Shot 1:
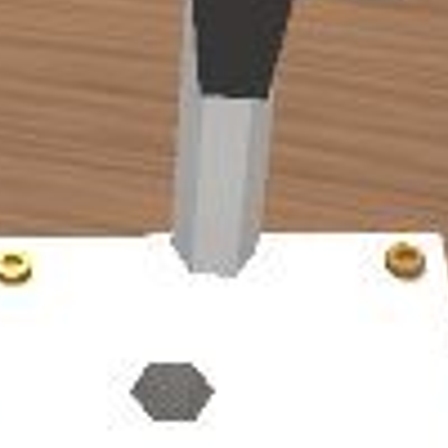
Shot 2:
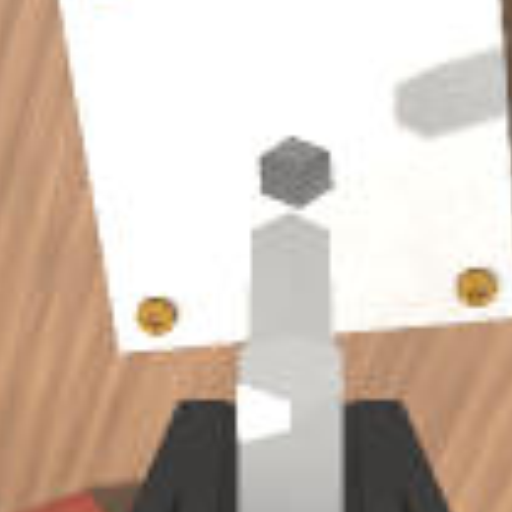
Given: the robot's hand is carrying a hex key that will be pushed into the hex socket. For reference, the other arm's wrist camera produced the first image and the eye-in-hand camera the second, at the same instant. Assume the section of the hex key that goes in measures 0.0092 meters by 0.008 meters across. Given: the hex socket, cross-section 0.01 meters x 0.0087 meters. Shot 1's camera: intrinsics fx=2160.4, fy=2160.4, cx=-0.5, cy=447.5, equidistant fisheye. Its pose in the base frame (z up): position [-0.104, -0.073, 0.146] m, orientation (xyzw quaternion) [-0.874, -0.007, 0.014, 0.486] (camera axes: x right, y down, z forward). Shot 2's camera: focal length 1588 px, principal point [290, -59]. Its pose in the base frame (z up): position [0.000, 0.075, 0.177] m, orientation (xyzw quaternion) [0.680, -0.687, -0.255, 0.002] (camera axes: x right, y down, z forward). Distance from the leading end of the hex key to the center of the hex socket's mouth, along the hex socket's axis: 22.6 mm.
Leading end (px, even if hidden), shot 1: [214, 252]
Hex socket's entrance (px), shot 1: [172, 390]
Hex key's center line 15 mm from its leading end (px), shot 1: [222, 150]
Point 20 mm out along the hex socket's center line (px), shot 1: [180, 271]
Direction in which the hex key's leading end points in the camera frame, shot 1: [0.02, 0.61, 0.79]
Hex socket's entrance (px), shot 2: [295, 172]
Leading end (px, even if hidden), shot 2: [290, 246]
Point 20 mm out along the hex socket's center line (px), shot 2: [295, 261]
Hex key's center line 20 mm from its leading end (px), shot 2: [290, 358]
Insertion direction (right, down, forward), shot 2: [0.00, -0.34, 0.94]
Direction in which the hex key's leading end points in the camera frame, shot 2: [0.00, -0.34, 0.94]
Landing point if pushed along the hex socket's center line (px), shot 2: [291, 147]
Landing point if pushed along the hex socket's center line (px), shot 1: [201, 389]
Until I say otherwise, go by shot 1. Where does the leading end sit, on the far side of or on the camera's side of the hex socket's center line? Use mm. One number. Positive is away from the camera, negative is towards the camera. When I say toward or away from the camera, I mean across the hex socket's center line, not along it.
+0.6
